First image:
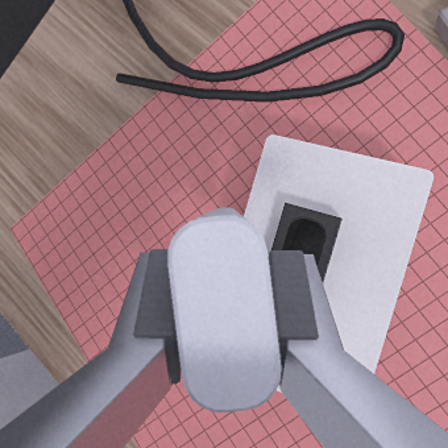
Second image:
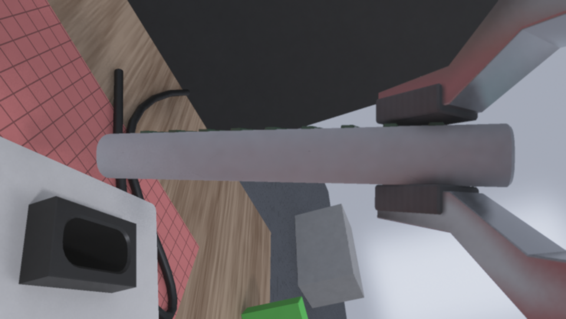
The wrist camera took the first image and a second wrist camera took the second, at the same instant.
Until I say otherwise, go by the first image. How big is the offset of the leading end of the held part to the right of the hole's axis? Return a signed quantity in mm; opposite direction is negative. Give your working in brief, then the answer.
Tip at (226, 242), hole at (299, 254)
Gap along the axis ≈ 14.6 mm
Pushed straight in, it lands at (234, 242)
Its miss has a component of 64.8 px left
Scale that way ≈ 2.04 px/mm
Offset = 64.8 / 2.04 = 31.8 mm
Answer: -31.8
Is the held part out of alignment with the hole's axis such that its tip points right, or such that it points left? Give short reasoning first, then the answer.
Tip at (226, 242)
50 mm back along its center line: (225, 255)
If it were straight, that would be at (184, 243)
The difference has a component of 38.7 px right
At about 2.7 px/mm, that's 38.7 / 2.7 = 14.3 mm
Its rear end leans asin(14.3 / 50) = 17° that way, so its tip points left
Answer: Left
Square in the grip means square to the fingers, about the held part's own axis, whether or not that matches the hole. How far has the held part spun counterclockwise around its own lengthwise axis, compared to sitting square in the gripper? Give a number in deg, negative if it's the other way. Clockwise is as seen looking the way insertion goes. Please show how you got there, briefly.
Across its tip, its midline runs from (210, 244) to (242, 240)
Square in the fingers, that would run from (210, 242) to (242, 242)
So it's rolled about 7° counterclockwise
Answer: 7
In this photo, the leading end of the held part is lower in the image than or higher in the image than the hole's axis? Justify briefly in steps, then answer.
Tip at (226, 242), hole at (299, 254)
Gap along the axis ≈ 14.6 mm
Pushed straight in, it lands at (234, 242)
Its miss has a component of 11.1 px toward the top of the picture
Scale that way ≈ 2.08 px/mm
Offset = 11.1 / 2.08 = 5.3 mm
Answer: Higher
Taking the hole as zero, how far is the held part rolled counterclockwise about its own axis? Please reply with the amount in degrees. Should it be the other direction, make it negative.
23
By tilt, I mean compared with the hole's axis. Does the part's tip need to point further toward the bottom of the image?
Yes
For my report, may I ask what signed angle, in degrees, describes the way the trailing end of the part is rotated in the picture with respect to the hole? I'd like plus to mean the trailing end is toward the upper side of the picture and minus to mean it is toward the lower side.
-5°
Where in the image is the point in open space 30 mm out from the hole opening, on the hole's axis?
(289, 256)
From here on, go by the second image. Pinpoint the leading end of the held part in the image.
(127, 155)
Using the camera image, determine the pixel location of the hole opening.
(100, 245)
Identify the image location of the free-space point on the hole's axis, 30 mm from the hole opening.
(170, 226)
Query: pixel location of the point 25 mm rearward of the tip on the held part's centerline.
(181, 155)
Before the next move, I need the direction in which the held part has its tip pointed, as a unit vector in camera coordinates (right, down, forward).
[-0.94, 0.00, 0.34]
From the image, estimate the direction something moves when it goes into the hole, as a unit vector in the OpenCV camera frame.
[-0.93, 0.28, 0.22]
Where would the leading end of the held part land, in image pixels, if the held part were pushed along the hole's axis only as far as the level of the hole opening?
(96, 165)
